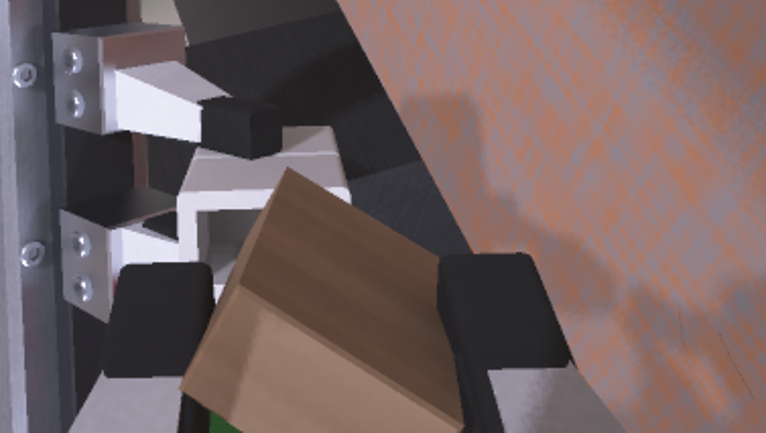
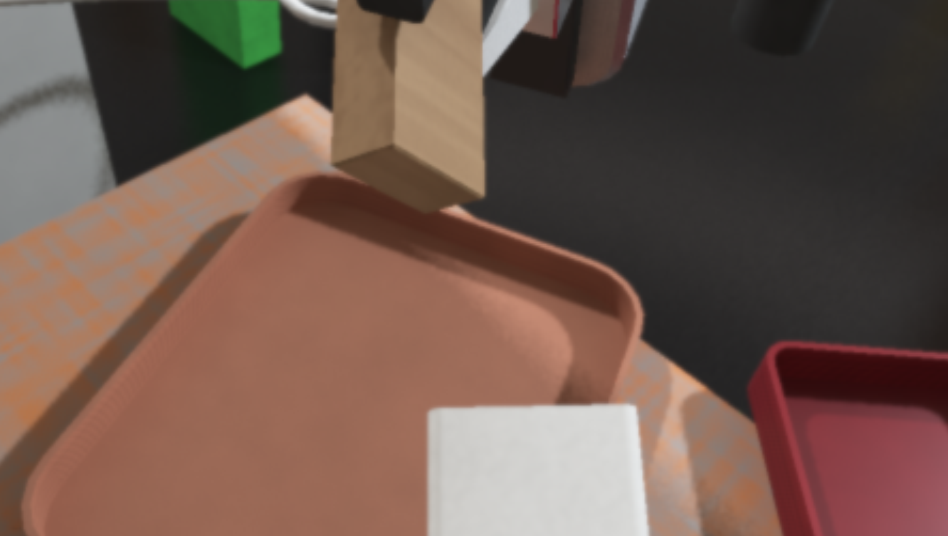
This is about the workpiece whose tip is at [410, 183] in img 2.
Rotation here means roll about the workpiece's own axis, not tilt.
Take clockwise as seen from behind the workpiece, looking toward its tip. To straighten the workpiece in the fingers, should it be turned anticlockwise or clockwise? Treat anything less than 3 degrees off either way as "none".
Anticlockwise
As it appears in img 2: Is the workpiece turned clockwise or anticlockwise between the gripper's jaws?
Anticlockwise
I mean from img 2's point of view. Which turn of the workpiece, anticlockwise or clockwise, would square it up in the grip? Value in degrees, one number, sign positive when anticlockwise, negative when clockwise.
-31
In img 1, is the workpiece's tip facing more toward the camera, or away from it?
Away
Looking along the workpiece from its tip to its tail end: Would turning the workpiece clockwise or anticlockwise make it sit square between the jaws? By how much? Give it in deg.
Clockwise, 31 degrees
